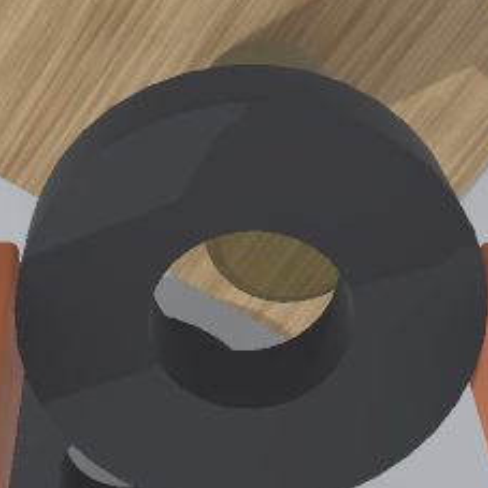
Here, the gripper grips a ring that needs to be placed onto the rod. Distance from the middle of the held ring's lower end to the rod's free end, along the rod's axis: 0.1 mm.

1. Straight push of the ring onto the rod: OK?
Not yet. Move the ring 6 mm to the right and 4 mm toward the viewer. Then guide it straight on.
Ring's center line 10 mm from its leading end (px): [249, 312]
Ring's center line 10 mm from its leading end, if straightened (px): [249, 312]
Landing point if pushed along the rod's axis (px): [244, 269]
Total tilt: 0°
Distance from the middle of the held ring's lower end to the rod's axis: 7 mm
